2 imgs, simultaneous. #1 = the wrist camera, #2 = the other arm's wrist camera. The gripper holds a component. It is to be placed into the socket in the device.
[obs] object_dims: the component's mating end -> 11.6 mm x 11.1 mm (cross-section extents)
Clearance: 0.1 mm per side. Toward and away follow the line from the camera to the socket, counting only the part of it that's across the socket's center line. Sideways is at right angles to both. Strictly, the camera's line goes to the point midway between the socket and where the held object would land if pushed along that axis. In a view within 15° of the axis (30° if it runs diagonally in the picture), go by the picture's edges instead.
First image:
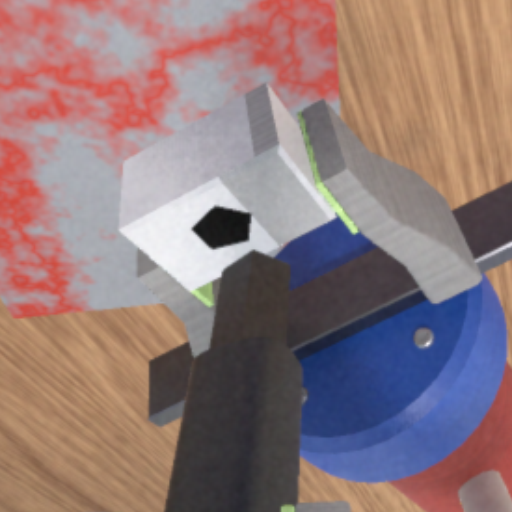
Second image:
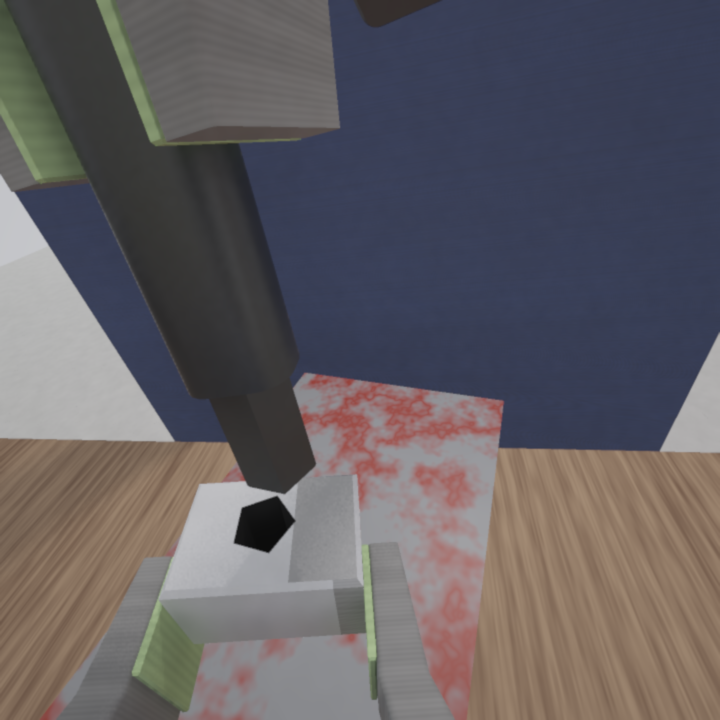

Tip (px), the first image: x=258, y=273
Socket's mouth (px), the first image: x=223, y=228
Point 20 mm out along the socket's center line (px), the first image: x=231, y=312
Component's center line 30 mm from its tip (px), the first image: x=240, y=435
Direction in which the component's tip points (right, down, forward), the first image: [-0.02, -0.59, 0.81]
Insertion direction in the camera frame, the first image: [-0.20, -0.62, 0.76]
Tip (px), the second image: x=282, y=469
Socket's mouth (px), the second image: x=263, y=523
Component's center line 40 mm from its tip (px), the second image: x=191, y=225
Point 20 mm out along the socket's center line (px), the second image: x=240, y=453
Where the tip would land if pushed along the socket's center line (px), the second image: x=294, y=519
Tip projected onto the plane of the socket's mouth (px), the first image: x=250, y=212
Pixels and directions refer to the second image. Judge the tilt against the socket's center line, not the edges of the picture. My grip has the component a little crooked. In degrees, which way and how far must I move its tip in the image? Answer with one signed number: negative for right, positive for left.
4°
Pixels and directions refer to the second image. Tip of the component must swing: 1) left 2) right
1
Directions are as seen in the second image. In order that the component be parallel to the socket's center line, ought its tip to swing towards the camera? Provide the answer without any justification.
No
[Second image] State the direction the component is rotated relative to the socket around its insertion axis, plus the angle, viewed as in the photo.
clockwise, 5°
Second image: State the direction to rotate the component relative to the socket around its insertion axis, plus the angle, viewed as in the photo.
counterclockwise, 5°
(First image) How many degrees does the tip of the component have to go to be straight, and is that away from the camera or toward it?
3°, toward the camera
